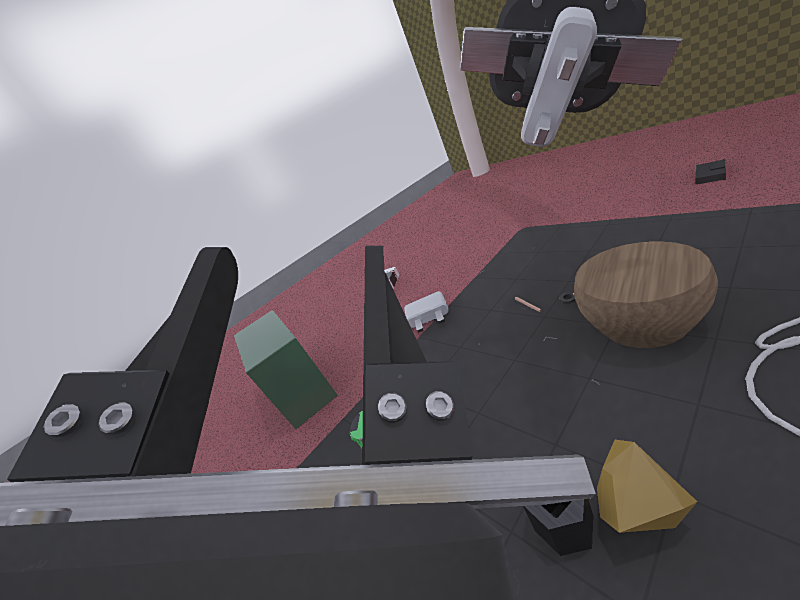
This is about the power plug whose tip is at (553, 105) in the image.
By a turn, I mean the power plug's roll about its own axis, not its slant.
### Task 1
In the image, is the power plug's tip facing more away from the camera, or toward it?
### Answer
Toward
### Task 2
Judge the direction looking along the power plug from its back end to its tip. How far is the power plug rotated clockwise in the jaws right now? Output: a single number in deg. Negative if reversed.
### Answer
-5.2
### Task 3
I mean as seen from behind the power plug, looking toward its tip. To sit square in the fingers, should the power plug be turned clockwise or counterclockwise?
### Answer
Clockwise
